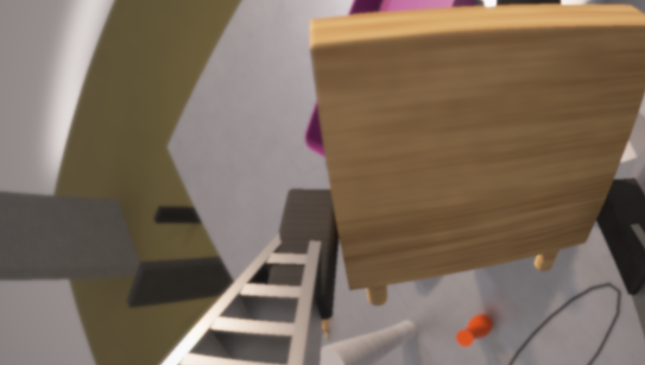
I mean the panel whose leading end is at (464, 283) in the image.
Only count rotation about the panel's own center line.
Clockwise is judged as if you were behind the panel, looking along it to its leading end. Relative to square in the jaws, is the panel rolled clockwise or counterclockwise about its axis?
counterclockwise
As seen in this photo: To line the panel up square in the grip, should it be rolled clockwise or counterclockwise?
clockwise
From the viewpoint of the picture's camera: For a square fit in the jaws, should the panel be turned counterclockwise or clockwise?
clockwise
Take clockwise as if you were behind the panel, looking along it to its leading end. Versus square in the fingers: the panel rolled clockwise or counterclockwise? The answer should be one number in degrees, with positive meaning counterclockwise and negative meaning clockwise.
9
